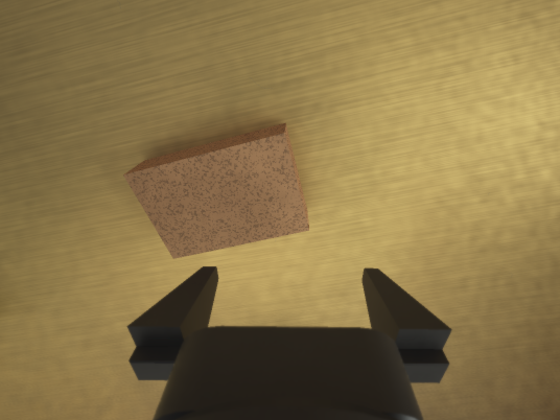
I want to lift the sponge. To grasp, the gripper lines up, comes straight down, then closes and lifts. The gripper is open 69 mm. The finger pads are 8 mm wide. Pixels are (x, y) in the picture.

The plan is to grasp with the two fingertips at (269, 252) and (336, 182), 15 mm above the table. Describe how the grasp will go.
It slips out as the fingers close.
